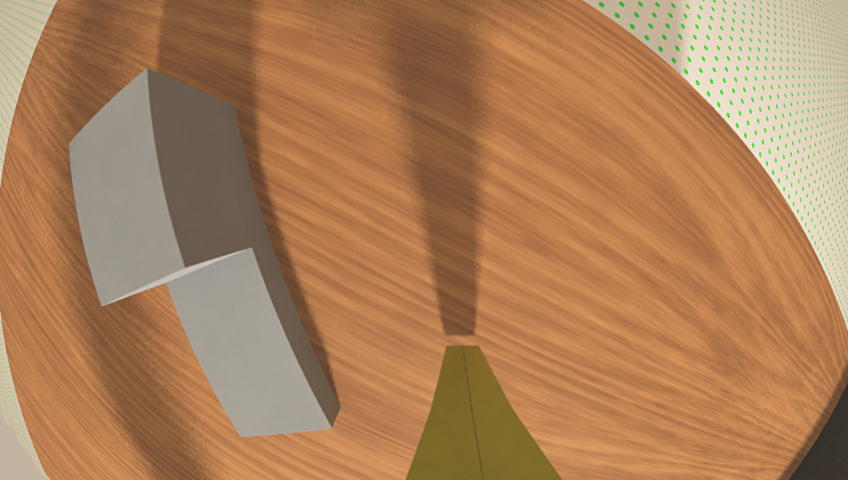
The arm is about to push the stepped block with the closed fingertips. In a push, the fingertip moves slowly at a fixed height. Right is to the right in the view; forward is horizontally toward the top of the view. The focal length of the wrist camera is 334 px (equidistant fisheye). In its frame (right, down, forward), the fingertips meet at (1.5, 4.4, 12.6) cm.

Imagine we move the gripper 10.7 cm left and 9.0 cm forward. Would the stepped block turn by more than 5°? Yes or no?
Yes
